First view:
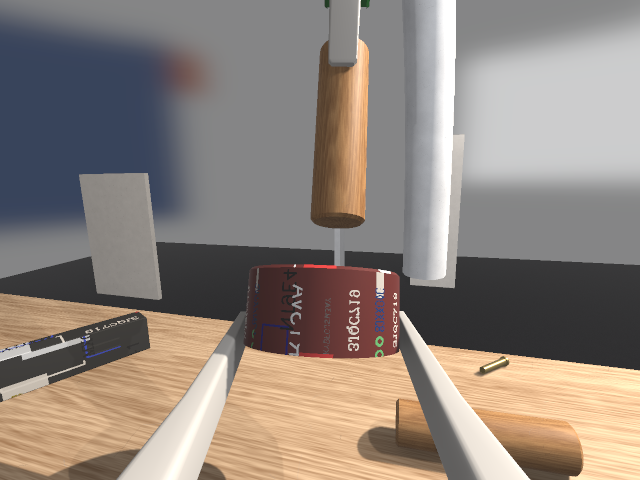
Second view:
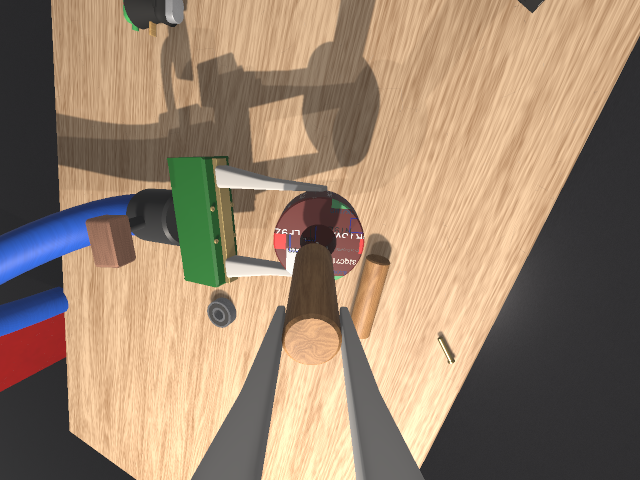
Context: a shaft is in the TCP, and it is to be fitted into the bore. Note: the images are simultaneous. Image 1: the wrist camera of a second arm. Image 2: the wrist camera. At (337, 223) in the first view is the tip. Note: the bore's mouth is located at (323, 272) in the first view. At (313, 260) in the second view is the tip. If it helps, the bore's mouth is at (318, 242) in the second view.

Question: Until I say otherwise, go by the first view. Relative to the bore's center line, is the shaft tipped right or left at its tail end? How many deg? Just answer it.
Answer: 0°
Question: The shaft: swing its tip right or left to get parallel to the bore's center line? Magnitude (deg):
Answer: 0°
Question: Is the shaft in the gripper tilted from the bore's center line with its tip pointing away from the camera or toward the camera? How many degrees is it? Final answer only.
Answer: Toward, 1°
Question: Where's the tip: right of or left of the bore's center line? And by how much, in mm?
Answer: Right, 5.9 mm
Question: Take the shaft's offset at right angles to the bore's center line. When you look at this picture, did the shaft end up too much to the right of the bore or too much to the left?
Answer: right
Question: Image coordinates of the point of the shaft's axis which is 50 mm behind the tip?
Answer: (341, 133)
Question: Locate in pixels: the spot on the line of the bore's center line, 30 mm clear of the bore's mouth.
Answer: (326, 214)
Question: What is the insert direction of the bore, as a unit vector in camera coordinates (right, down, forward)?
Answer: [-0.04, 0.98, -0.18]
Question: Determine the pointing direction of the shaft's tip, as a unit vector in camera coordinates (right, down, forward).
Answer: [-0.05, 0.98, -0.19]
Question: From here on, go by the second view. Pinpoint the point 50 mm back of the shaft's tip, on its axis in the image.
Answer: (312, 291)
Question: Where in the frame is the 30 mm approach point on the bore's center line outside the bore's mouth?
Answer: (317, 255)
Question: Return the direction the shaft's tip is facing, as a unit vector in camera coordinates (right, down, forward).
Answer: [-0.01, -0.31, 0.95]
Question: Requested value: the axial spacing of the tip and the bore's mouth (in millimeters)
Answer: 25.1 mm
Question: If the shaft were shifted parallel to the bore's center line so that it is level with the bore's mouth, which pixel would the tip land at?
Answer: (314, 248)
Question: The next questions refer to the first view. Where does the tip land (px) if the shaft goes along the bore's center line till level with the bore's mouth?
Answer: (335, 272)
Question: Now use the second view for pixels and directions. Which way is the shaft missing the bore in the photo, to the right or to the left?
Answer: It's missing it to the left.
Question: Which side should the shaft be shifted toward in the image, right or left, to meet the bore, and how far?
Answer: Right, 2.8 mm
